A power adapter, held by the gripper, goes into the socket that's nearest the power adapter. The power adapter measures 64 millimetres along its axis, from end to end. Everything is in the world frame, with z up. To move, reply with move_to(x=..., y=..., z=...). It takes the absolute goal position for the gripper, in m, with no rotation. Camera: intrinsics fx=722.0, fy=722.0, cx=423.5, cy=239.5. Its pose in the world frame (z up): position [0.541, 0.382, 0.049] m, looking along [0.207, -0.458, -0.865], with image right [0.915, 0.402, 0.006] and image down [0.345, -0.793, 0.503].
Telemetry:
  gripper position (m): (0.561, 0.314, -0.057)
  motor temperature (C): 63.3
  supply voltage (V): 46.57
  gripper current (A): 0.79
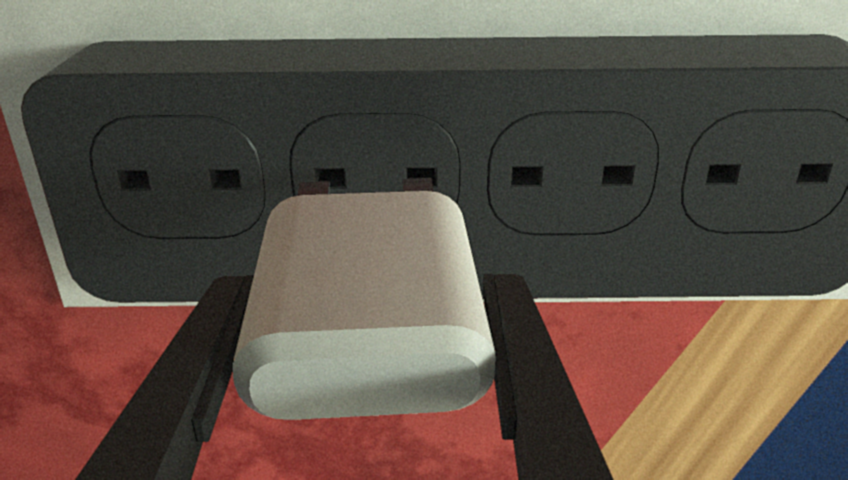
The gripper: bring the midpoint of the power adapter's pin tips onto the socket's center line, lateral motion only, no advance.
move_to(x=0.564, y=0.310, z=-0.057)

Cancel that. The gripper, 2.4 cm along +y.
move_to(x=0.561, y=0.338, z=-0.057)
